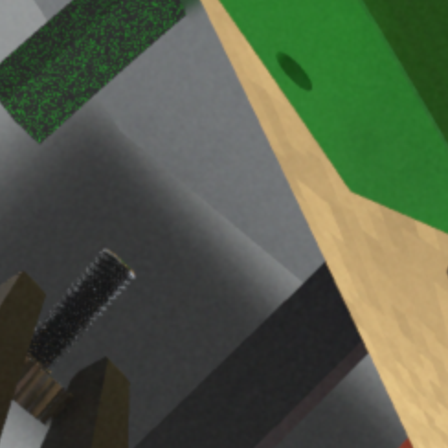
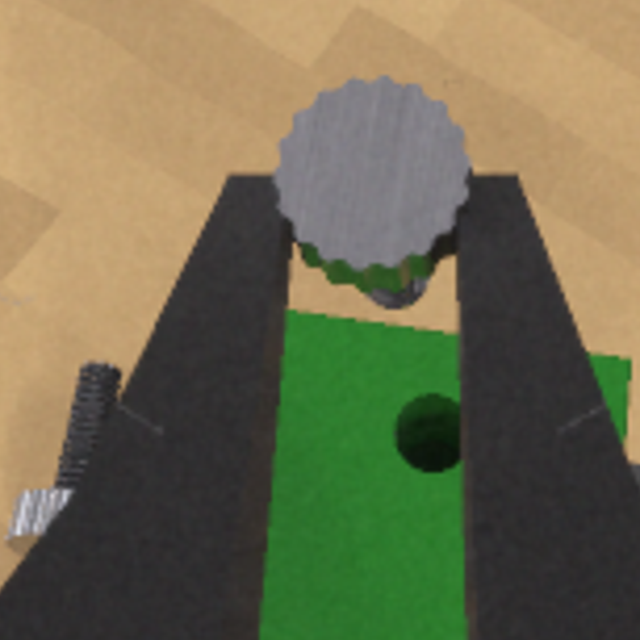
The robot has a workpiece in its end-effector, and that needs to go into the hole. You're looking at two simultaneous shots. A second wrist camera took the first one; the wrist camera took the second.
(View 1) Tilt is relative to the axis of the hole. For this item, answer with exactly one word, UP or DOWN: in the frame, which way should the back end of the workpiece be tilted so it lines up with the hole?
UP

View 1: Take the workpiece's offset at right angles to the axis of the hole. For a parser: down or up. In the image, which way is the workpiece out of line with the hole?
down

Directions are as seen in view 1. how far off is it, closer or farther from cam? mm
farther, 0.9 mm

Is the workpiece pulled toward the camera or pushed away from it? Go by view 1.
pushed

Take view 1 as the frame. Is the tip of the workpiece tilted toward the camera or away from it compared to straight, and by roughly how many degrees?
Away from the camera, 4°
